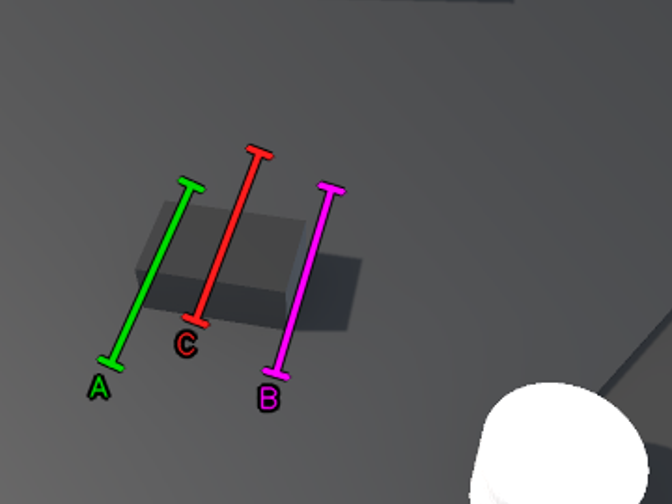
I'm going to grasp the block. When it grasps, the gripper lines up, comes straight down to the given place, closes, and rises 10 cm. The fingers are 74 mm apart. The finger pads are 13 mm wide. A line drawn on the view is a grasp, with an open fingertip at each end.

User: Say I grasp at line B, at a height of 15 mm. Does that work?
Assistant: Yes.
